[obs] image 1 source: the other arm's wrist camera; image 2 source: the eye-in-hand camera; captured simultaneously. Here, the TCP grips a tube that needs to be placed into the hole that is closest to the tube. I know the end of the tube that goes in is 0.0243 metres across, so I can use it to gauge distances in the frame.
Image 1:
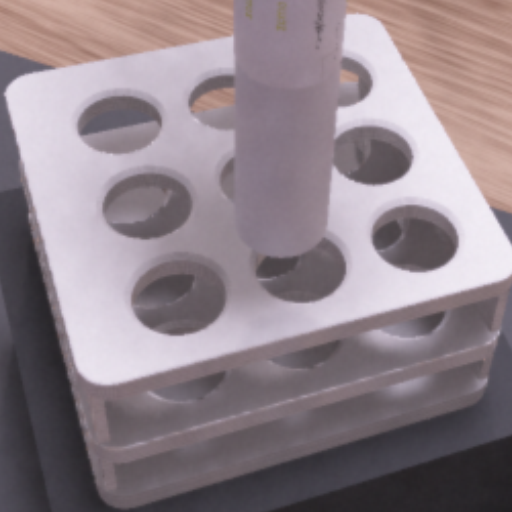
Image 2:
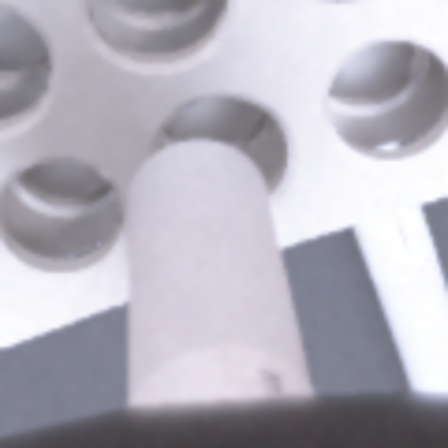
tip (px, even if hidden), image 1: [281, 222]
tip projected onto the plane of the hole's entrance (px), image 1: [279, 262]

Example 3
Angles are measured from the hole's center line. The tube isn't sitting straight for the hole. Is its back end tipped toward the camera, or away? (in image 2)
Away

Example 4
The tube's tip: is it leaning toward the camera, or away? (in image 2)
toward
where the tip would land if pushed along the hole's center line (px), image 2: [193, 163]
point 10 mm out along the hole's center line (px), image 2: [227, 182]
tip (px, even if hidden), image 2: [197, 199]
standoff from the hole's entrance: 0.0166 m
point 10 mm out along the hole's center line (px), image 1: [302, 239]

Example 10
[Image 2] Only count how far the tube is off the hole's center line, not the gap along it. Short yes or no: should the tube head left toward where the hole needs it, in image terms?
No
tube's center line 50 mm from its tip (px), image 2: [216, 366]
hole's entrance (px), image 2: [223, 161]
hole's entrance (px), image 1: [300, 262]
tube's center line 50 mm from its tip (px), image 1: [286, 88]
